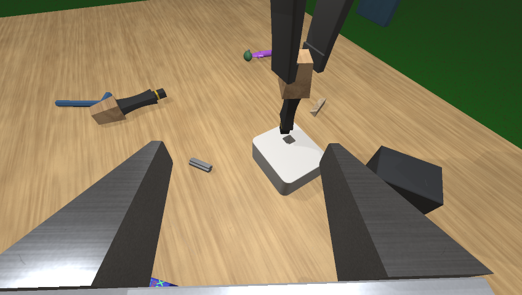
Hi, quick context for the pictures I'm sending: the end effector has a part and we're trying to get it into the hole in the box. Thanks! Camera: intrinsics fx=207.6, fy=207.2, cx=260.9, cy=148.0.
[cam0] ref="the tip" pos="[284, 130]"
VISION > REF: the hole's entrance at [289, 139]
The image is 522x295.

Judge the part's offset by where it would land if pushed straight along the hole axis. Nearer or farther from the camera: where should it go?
nearer

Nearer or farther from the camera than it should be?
farther

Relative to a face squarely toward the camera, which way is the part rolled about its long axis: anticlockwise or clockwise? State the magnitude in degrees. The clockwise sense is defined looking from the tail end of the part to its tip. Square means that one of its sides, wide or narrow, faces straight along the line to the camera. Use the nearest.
Unclear from this view: somewhere between 5 deg clockwise and 30 deg anticlockwise. A closer look or another angle would help.

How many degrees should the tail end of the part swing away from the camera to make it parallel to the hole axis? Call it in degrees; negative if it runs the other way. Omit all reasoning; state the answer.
+5

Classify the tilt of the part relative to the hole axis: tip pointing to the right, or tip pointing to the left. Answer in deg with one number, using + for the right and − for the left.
-1

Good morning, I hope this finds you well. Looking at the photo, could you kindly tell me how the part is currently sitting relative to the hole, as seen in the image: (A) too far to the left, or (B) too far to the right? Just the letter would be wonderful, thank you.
A

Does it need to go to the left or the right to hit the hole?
right

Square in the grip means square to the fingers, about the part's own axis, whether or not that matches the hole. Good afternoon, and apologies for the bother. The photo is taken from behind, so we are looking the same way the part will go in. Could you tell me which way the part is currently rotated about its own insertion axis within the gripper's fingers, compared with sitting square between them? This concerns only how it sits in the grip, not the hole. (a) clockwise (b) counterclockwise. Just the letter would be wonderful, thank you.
a

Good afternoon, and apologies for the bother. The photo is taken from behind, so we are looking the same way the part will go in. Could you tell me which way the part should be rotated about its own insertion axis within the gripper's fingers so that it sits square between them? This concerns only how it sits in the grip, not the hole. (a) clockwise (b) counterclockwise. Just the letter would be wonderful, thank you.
b

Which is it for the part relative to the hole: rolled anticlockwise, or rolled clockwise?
clockwise
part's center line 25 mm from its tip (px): [287, 115]
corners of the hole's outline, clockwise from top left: [282, 138], [289, 134], [296, 141], [288, 145]
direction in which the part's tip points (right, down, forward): [-0.04, 0.54, 0.84]
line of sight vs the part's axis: 38 deg
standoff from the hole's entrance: 6.2 mm
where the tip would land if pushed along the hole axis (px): [283, 134]
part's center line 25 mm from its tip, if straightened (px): [287, 113]
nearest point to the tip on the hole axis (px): [289, 135]
